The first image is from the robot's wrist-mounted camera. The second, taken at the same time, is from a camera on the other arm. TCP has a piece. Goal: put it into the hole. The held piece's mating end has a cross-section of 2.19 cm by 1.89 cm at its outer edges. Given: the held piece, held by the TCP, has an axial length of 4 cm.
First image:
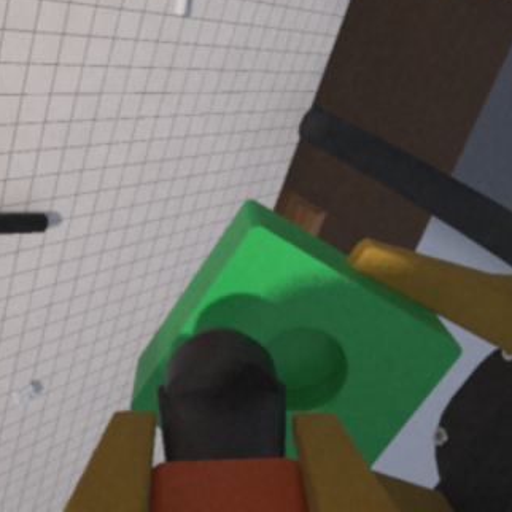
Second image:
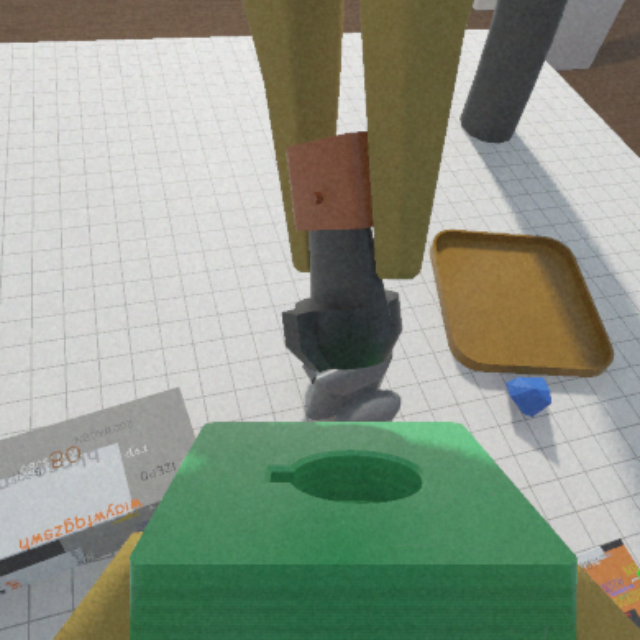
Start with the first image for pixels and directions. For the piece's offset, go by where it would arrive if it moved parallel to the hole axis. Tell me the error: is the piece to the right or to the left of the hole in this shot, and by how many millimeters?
To the left, 14.9 millimeters
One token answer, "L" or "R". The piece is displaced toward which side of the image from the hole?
L
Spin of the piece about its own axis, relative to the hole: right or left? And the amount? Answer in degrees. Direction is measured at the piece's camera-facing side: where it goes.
left, 34°
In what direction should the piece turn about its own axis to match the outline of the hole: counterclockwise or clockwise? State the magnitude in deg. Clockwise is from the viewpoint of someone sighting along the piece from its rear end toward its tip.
clockwise, 34°
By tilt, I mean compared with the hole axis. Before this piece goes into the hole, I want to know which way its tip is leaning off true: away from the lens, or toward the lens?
Toward the lens
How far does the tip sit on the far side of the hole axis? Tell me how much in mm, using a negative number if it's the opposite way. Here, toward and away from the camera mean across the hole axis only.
-15.3
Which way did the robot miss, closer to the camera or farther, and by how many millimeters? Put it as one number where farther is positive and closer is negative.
-15.3 mm
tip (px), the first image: [219, 356]
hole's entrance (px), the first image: [301, 372]
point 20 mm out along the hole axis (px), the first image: [321, 444]
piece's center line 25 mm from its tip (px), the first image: [226, 483]
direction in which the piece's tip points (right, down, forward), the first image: [-0.02, -0.35, 0.94]
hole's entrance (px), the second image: [356, 473]
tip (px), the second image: [353, 358]
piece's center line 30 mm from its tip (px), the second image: [334, 194]
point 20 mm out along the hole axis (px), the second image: [356, 338]
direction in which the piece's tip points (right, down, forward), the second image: [0.12, 0.99, 0.09]
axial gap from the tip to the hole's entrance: 13.0 mm
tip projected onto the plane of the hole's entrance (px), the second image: [353, 429]
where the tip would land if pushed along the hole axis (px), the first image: [217, 318]
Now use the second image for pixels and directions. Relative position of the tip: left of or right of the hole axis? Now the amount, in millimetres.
left, 0.5 mm
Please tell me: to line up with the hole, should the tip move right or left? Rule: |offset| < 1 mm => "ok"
ok
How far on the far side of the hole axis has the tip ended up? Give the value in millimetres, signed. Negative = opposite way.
21.3
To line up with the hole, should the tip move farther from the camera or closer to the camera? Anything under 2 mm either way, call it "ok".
closer
